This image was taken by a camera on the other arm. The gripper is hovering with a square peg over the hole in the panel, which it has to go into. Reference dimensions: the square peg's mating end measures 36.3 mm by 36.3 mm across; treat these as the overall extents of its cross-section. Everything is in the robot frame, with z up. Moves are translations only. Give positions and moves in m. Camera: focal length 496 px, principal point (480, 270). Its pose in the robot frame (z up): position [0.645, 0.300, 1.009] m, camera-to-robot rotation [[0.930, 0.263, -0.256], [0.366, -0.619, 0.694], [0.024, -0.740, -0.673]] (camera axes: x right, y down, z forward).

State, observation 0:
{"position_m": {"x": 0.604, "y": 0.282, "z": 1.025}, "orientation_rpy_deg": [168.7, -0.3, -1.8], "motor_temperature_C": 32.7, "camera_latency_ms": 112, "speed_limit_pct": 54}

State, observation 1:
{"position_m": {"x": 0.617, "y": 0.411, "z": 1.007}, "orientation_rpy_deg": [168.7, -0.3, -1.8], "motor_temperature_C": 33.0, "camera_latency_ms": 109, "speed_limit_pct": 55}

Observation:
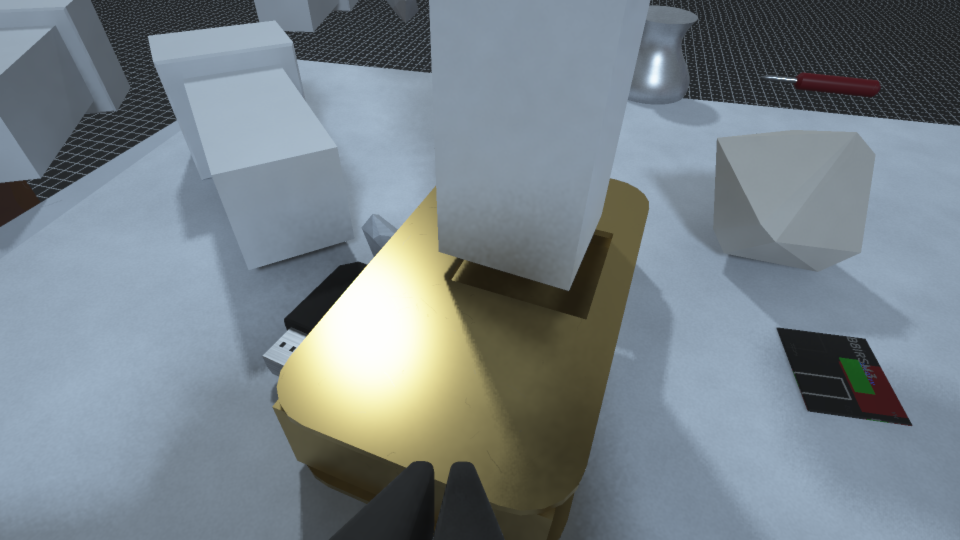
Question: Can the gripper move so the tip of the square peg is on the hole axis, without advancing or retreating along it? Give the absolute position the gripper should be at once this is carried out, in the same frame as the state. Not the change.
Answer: {"x": 0.622, "y": 0.408, "z": 1.007}
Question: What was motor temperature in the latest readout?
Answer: 33.0 C
